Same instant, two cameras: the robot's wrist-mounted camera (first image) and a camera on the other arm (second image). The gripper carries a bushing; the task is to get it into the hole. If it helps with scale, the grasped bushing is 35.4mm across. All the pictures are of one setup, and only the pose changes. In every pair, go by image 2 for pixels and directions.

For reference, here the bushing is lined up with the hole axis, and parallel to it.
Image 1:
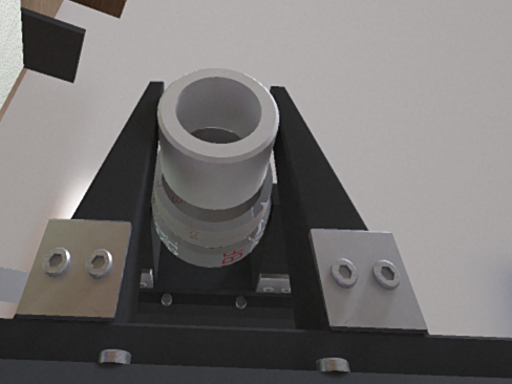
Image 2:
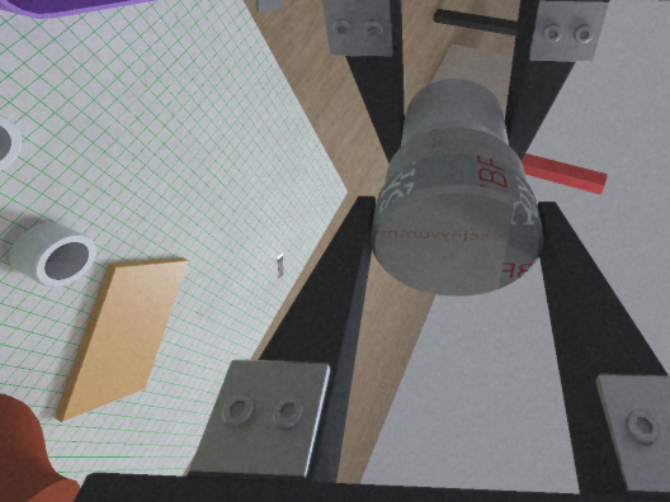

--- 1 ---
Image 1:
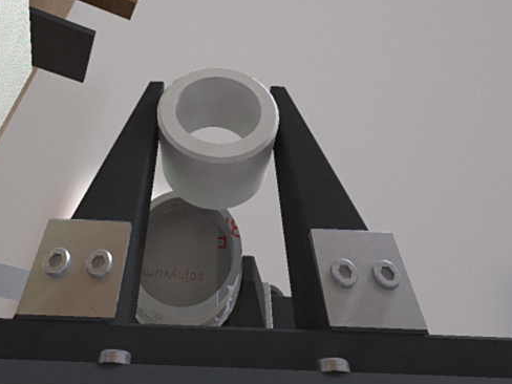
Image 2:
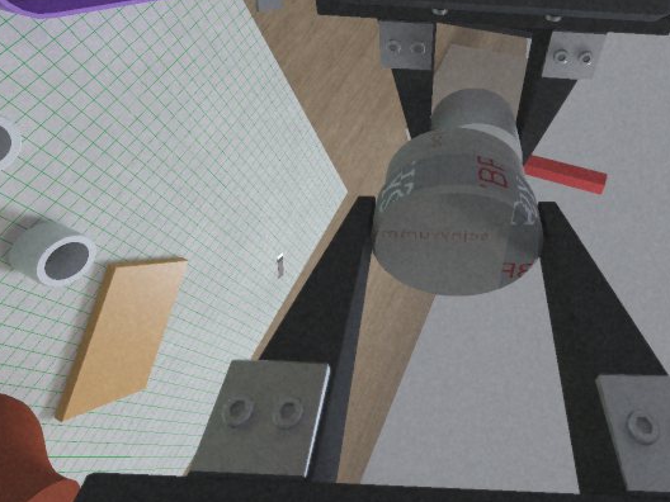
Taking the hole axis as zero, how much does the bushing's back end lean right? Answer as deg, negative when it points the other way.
-0.6
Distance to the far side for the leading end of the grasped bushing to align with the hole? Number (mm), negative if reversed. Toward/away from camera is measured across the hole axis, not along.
-17
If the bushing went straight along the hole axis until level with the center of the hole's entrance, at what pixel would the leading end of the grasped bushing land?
(479,221)

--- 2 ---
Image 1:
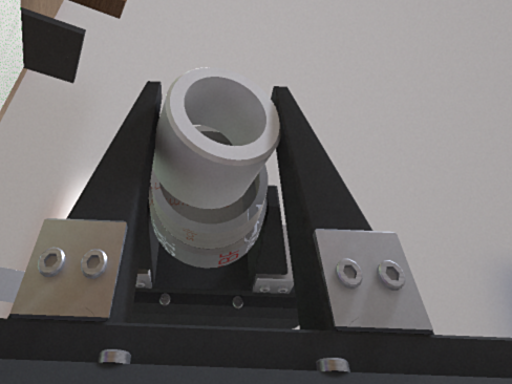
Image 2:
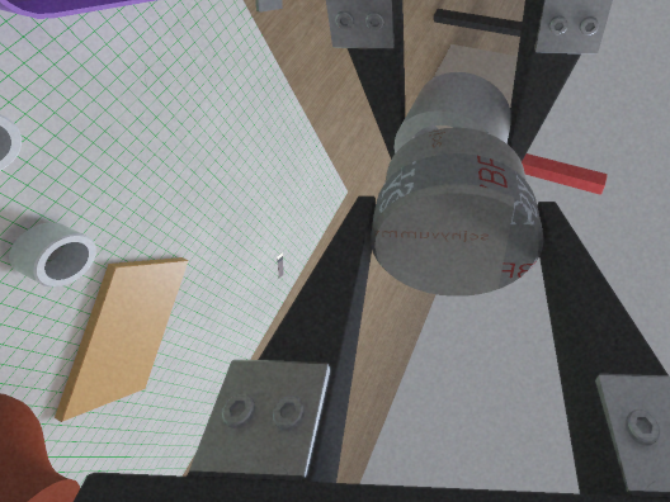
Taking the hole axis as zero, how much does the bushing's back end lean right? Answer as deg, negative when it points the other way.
13.5
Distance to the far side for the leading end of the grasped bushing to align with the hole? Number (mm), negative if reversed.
1
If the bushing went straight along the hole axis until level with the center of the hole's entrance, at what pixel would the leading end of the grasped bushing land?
(446,181)

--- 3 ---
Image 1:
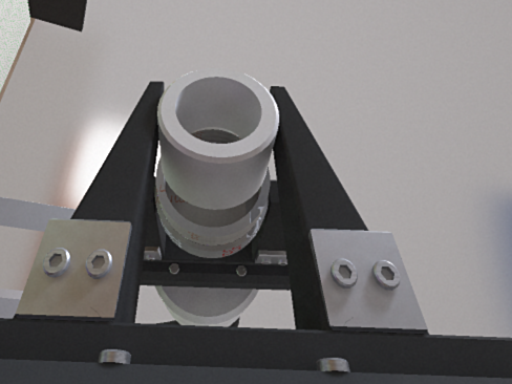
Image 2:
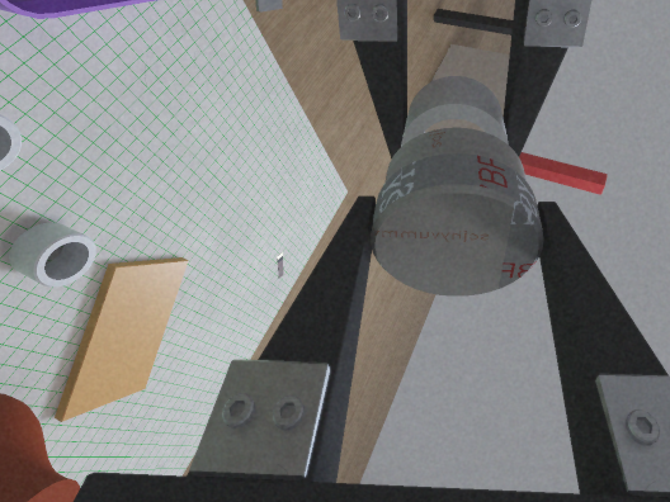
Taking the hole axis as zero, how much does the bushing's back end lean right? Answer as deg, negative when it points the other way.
0.6
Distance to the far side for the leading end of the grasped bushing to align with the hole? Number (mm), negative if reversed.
0
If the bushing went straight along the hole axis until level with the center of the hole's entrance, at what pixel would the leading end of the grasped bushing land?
(455,183)
